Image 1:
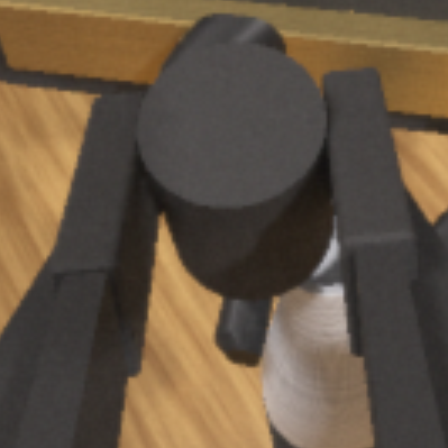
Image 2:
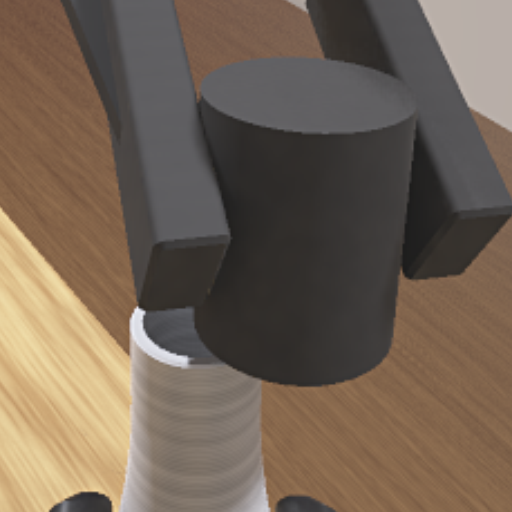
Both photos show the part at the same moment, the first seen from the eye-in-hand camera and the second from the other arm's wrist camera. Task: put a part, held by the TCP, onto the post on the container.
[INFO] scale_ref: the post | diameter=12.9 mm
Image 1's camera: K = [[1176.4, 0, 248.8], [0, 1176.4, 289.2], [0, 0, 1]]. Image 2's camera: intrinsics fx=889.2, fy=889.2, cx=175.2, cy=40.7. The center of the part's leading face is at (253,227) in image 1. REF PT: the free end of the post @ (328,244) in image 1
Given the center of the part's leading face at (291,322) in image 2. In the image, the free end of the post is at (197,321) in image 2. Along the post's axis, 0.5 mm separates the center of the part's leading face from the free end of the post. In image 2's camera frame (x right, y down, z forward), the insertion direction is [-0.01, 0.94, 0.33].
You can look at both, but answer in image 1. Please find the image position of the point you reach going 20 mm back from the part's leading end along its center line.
(234,140)
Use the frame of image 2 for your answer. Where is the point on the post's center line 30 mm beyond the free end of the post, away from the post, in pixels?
(201,25)
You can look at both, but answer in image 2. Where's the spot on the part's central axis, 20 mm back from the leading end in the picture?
(304,128)
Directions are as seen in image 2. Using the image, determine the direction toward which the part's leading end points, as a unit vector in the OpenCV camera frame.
[-0.02, 0.95, 0.30]
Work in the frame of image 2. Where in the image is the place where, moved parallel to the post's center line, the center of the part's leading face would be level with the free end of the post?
(291,326)
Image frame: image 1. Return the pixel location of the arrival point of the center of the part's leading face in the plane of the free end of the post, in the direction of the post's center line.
(253,229)
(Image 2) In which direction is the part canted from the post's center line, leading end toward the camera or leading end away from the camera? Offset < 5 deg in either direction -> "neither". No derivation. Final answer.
neither
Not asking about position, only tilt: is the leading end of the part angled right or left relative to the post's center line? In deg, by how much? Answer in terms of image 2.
Left, 1 deg
